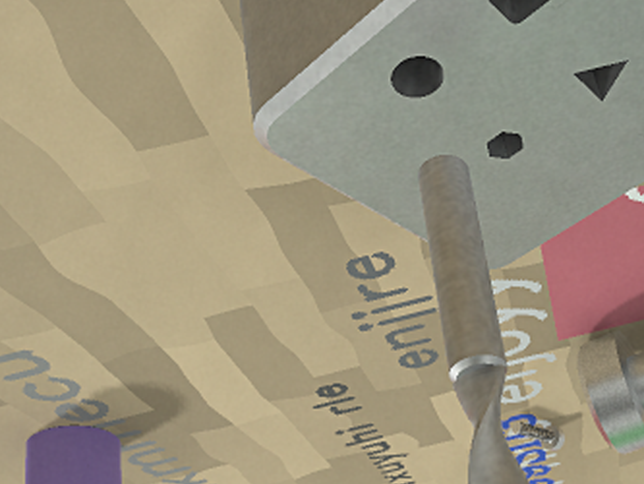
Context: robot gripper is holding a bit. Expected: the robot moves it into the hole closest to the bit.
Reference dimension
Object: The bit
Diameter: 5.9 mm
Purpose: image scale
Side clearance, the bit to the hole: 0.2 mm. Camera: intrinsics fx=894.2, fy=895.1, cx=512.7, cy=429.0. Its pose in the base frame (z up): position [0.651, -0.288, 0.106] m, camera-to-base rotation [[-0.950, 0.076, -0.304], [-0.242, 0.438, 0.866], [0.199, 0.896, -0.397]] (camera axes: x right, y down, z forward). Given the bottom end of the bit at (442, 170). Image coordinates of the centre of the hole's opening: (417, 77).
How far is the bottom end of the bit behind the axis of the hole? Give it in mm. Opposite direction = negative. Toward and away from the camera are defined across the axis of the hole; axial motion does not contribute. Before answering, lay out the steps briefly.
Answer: Leading end at (442, 170), hole at (417, 77)
Gap along the axis ≈ 13.2 mm
Pushed straight in, it lands at (424, 84)
Its miss has a component of 8.1 px away from the viewer
Scale that way ≈ 6.46 px/mm
Offset = 8.1 / 6.46 = 1.3 mm
=> 1.3
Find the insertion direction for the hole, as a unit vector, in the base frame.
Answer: [0.00, 0.00, -1.00]
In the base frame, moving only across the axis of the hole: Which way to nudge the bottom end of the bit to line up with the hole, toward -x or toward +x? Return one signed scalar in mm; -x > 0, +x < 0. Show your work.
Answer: Move to the right ≈ -0.6 mm, along [-0.95, -0.31, 0.00]
Move away from the viewer ≈ -1.2 mm, along [-0.31, 0.95, 0.00]
x: -0.6 × -0.95 + -1.2 × -0.31 = 0.9 mm
=> -0.9
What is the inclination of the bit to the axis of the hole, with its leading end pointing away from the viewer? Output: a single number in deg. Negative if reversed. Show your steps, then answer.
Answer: If it were straight, the bit would be seen about 50° from end-on
It's seen about 45° from end-on
Its rear end leans 50 - 45 = 5° toward the viewer, so its leading end points away from the viewer
=> 5
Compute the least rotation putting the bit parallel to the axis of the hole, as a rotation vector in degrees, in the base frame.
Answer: [-4, -3, 0]
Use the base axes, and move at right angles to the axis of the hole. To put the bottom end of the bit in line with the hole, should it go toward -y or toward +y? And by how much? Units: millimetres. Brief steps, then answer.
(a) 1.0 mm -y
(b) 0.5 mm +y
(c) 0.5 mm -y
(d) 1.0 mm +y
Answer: Move to the right ≈ -0.6 mm, along [-0.95, -0.31, 0.00]
Move away from the viewer ≈ -1.2 mm, along [-0.31, 0.95, 0.00]
y: -0.6 × -0.31 + -1.2 × 0.95 = -1.0 mm
=> a
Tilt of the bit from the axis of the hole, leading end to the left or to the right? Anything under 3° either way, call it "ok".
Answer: ok
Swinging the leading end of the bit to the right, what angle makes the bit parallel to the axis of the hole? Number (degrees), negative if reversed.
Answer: -2
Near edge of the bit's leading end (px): (439, 155)
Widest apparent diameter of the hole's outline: 53 px
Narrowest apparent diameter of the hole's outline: 41 px
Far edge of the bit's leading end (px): (445, 185)
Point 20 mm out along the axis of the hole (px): (446, 213)
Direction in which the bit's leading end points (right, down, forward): [-0.17, -0.86, 0.48]
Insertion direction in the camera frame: [-0.20, -0.90, 0.40]
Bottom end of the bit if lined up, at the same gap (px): (436, 164)
